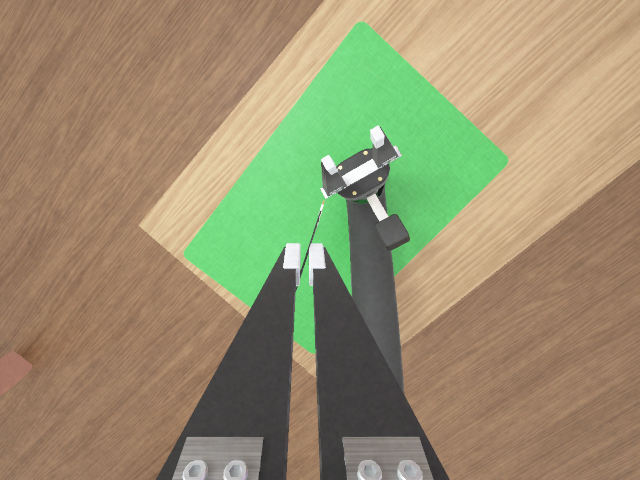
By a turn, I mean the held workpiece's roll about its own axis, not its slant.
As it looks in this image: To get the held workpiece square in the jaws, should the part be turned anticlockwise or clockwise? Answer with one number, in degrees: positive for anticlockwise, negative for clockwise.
10

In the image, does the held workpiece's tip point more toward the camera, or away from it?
away
